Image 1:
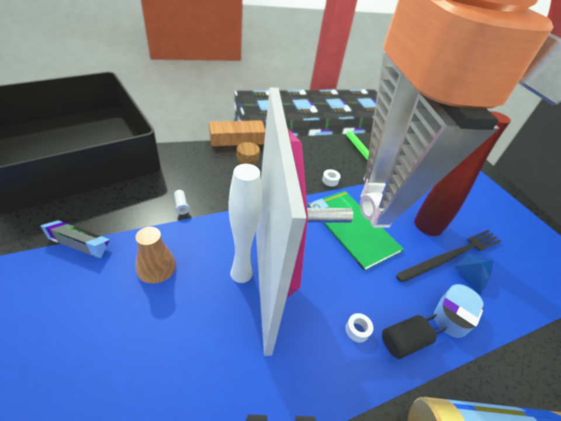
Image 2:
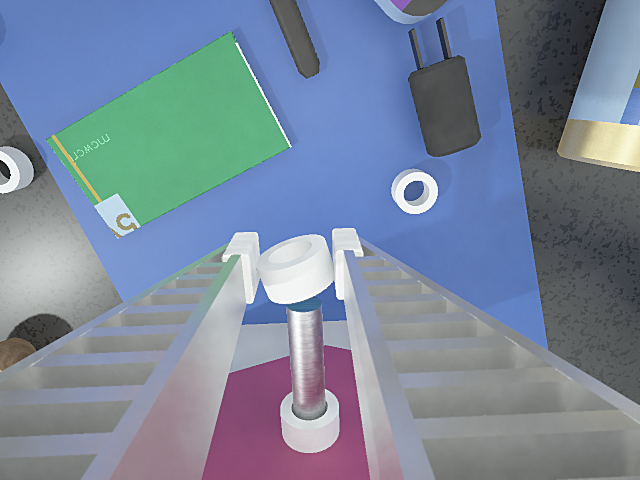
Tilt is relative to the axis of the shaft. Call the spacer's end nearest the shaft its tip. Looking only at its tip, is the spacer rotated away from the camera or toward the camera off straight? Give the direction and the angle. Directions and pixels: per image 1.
Toward the camera, 10°
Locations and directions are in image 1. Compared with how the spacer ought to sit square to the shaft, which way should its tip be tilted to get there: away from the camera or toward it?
Away from the camera
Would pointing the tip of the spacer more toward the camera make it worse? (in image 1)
Yes
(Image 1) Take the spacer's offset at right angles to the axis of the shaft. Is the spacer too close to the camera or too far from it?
Too close
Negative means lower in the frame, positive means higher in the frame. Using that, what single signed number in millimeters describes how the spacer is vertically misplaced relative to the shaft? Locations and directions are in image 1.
+6.2 mm
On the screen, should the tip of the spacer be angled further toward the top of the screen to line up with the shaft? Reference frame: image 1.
Yes
